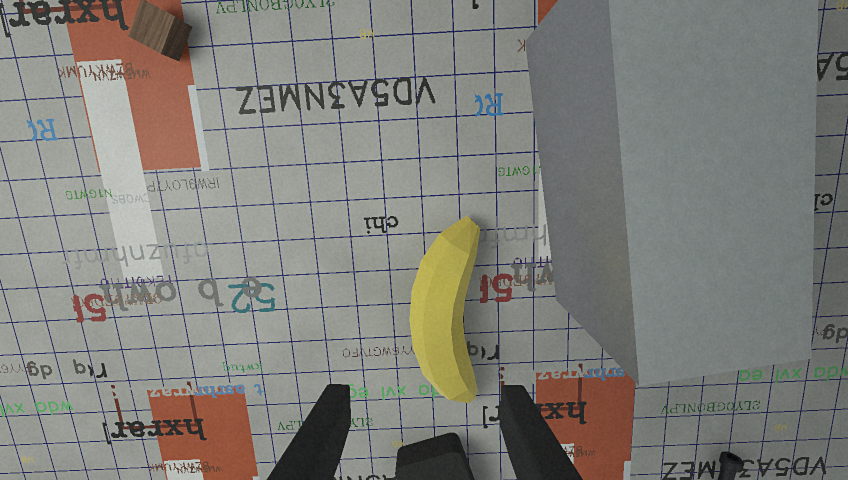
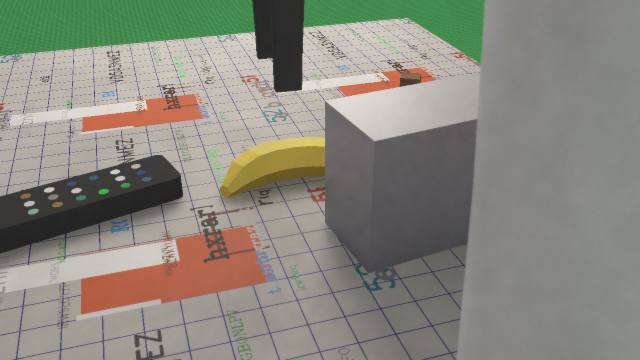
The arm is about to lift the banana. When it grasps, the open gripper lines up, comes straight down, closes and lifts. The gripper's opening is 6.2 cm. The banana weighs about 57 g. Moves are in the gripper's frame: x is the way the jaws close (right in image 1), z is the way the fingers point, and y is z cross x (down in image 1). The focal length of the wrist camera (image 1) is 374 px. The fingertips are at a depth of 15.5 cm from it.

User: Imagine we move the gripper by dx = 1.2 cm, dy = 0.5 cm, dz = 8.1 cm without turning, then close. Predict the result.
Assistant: It's held firmly, and lifts cleanly.

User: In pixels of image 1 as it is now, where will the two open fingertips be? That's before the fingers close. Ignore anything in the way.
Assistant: (395, 331) and (494, 332)

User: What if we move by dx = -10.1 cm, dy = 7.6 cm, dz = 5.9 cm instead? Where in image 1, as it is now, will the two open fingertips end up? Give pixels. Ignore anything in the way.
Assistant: (209, 454) and (310, 455)

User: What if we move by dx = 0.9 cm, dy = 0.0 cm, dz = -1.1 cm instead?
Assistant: (369, 423) and (530, 424)

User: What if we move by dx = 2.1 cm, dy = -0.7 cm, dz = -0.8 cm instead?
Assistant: (400, 402) and (560, 403)

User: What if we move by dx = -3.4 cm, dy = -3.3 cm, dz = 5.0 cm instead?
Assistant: (302, 290) and (419, 290)

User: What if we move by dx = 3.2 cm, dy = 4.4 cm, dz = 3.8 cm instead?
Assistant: (427, 434) and (543, 435)

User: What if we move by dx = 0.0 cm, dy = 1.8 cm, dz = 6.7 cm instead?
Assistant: (373, 361) and (477, 361)

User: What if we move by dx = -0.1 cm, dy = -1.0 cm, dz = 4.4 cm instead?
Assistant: (365, 335) and (483, 336)
